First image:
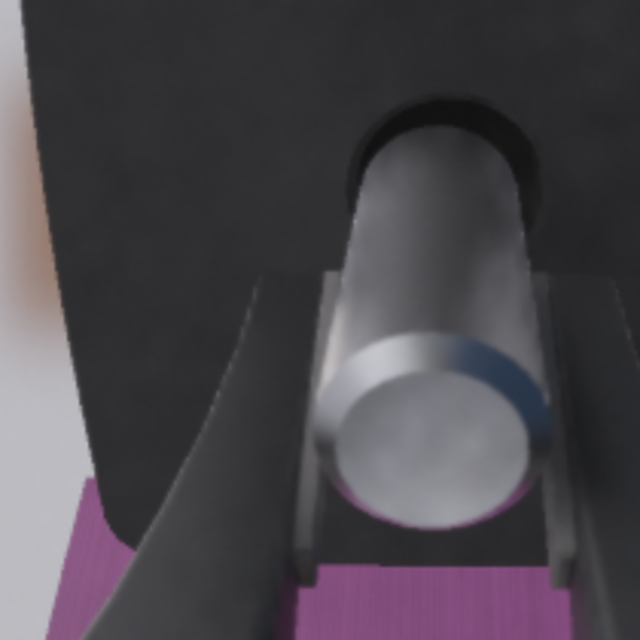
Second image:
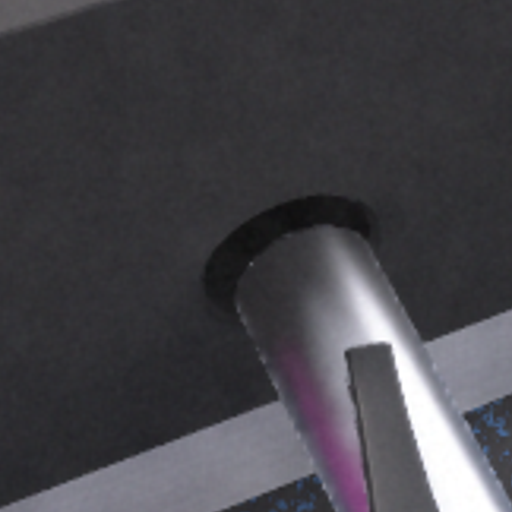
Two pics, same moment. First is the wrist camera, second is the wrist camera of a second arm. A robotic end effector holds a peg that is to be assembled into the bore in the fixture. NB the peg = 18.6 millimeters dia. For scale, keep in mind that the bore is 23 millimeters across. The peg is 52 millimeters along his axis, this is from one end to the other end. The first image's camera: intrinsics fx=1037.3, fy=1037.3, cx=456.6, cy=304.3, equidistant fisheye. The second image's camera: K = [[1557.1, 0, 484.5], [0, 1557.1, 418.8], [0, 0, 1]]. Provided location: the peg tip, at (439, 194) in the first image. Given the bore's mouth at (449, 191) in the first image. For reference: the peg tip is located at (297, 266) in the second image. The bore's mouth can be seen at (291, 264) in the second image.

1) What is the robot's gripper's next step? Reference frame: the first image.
It's lined up and straight, so guide it straight in.
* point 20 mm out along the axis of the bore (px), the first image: (450, 262)
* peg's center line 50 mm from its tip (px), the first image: (432, 435)
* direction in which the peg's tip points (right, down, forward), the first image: [0.00, -0.47, 0.88]
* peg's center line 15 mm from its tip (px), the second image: (344, 356)
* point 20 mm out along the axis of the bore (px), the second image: (353, 384)
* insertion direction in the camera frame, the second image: [-0.44, -0.78, 0.44]
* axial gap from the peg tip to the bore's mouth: 1.6 mm
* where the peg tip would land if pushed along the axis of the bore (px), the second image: (292, 257)
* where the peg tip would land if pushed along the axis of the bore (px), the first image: (439, 189)

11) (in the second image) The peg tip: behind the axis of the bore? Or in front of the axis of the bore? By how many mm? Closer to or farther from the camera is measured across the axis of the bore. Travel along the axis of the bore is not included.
in front, 1.2 mm

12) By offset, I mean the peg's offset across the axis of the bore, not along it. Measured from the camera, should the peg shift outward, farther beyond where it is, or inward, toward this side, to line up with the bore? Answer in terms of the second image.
Outward
